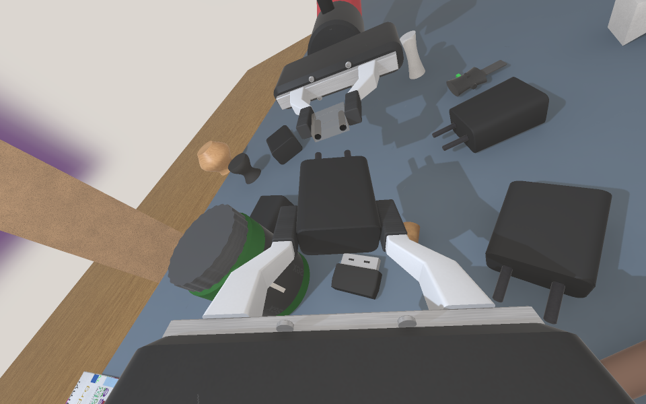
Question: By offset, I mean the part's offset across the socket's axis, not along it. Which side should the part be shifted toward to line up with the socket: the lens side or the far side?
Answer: the lens side
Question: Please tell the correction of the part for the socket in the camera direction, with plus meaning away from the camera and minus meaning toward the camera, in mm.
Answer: -1.9 mm
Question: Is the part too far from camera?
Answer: Yes
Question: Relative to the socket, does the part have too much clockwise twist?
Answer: Yes.
